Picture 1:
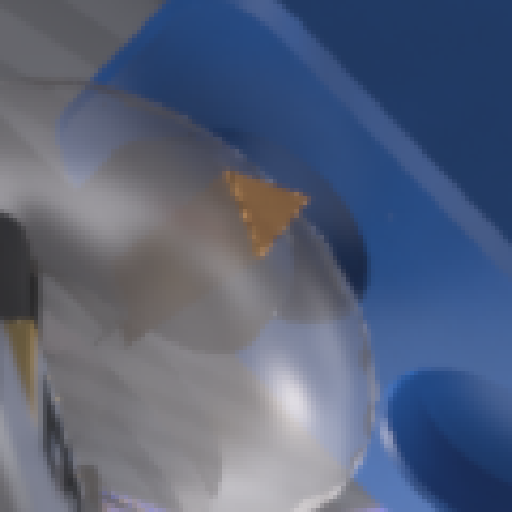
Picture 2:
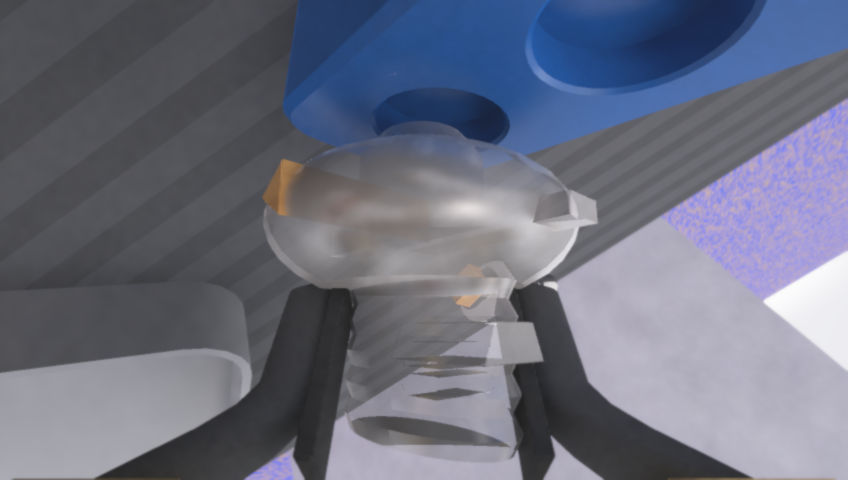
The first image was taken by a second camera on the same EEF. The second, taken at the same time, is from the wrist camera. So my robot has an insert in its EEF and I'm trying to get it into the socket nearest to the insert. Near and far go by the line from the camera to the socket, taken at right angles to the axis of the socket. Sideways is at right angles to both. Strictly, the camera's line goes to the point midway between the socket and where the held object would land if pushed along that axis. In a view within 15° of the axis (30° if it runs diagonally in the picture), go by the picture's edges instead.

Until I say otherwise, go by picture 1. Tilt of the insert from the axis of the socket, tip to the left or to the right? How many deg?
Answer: left, 2 degrees

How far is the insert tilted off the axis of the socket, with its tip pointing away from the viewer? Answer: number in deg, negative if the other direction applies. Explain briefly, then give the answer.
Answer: Tip at (220, 200)
20 mm back along its center line: (100, 342)
If it were straight, that would be at (97, 332)
The difference has a component of 5.8 px away from the viewer
At about 5.86 px/mm, that's 5.8 / 5.86 = 1.0 mm
Its back end leans asin(1.0 / 20) = 3° that way, so its tip points toward the viewer
Final answer: -3
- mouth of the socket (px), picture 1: (261, 229)
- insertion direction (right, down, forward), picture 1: [0.59, -0.62, 0.52]
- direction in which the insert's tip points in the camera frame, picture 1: [0.58, -0.66, 0.48]
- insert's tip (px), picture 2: (421, 142)
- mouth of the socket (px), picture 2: (439, 128)
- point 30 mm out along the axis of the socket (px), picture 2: (429, 308)
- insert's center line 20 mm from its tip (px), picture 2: (421, 253)
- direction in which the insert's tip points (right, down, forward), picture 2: [0.00, -0.98, 0.22]
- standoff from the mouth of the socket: 1.0 mm
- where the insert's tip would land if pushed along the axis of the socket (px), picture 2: (422, 137)
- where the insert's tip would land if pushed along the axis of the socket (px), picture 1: (226, 194)

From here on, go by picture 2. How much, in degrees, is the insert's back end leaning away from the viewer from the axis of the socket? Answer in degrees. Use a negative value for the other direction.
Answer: 0

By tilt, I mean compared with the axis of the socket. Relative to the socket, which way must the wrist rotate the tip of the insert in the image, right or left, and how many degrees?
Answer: Right, 3 degrees

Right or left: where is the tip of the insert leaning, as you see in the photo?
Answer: left
